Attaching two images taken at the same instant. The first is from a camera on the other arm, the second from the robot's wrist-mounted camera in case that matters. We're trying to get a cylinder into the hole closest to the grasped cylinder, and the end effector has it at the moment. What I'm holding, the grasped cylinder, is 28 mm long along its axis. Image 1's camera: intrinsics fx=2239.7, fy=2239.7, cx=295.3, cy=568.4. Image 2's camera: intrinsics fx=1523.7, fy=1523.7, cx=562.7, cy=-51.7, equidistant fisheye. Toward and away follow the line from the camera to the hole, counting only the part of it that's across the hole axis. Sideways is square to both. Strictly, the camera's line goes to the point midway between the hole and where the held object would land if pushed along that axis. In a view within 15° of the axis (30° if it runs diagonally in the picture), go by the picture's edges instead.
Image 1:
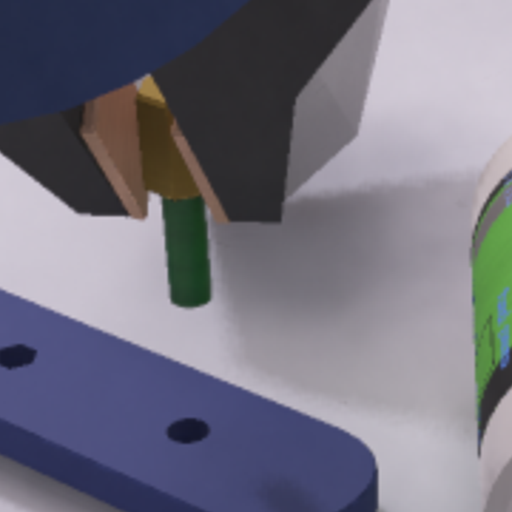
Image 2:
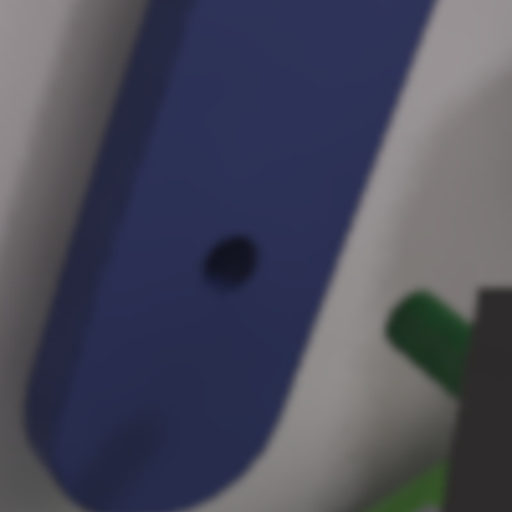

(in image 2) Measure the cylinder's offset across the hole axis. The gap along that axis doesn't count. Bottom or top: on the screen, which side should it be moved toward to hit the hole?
bottom

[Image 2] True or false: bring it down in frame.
True

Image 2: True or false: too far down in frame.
False

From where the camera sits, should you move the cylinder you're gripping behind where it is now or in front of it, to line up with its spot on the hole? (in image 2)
In front
